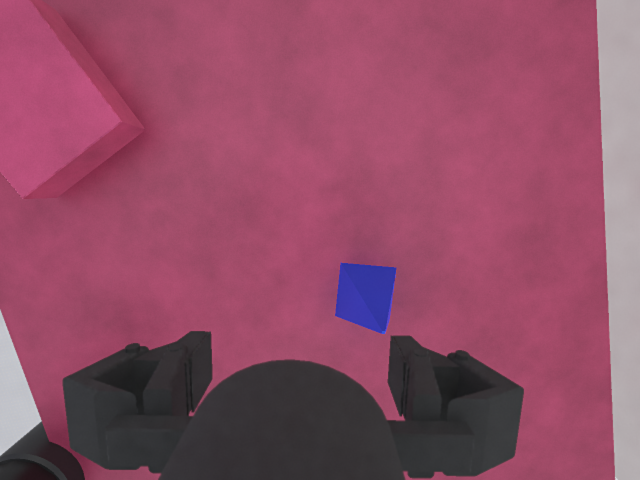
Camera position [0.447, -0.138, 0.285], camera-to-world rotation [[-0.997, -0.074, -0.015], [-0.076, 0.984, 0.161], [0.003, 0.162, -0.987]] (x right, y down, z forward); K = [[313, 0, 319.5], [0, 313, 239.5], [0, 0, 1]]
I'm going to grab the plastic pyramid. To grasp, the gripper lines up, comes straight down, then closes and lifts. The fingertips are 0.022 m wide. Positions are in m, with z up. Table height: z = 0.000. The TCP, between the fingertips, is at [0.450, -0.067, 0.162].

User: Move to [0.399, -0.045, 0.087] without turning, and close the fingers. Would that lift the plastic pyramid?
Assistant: No

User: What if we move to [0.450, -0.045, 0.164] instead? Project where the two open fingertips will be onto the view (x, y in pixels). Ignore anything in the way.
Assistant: [209, 403] and [384, 407]

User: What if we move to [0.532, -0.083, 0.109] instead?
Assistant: [99, 271] and [230, 274]

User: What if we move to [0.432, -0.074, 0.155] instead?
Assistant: [257, 334] and [427, 338]

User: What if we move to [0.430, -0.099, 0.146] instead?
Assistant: [269, 273] and [432, 277]
